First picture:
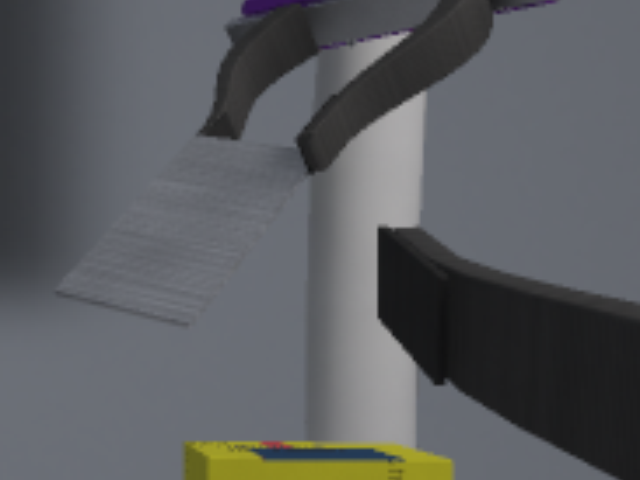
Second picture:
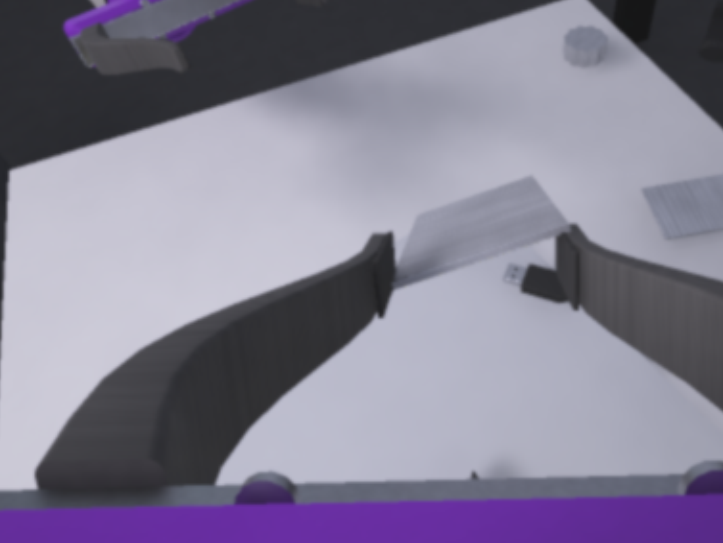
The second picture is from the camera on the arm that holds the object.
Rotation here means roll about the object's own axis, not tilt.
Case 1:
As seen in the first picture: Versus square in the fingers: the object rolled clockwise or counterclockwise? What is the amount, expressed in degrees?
Clockwise, 16 deg
